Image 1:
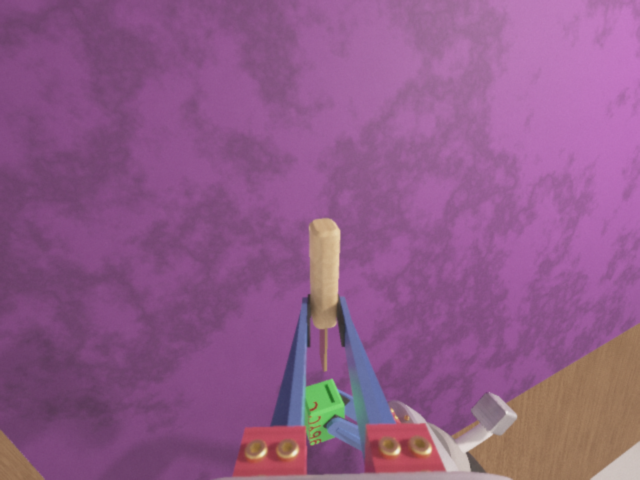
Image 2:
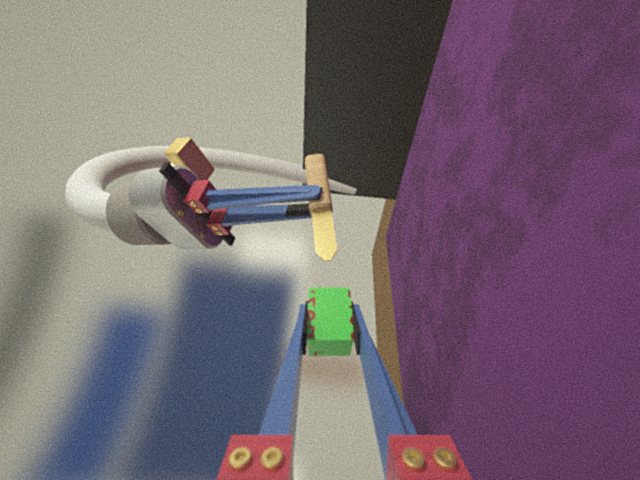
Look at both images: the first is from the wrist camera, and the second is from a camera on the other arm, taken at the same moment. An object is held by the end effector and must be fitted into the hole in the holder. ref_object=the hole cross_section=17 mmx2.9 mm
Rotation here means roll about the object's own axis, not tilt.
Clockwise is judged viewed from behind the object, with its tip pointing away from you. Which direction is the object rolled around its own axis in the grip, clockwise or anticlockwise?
Anticlockwise

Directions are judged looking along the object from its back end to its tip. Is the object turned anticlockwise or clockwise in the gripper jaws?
Anticlockwise

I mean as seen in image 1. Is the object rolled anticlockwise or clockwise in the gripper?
Anticlockwise
